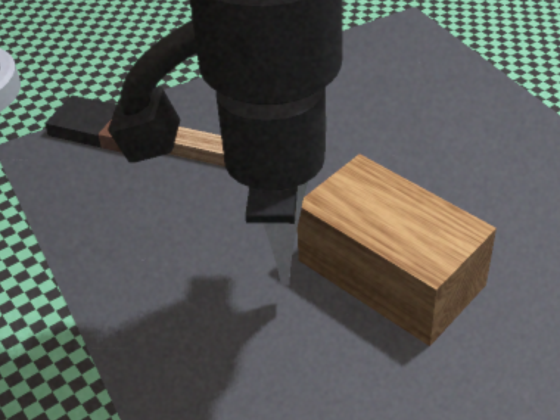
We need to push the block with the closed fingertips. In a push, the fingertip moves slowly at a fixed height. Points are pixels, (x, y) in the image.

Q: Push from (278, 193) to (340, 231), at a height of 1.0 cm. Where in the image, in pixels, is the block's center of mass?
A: (392, 245)

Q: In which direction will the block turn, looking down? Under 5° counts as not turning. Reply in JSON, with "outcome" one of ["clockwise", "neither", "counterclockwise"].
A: {"outcome": "neither"}
